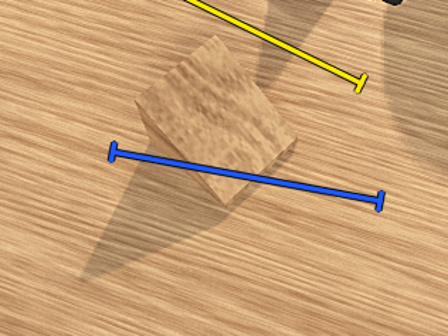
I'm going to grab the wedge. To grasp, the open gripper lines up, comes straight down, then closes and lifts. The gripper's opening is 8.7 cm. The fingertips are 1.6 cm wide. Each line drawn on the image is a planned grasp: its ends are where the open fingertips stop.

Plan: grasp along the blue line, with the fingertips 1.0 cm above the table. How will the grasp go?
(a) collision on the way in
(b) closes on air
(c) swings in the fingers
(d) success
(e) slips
e
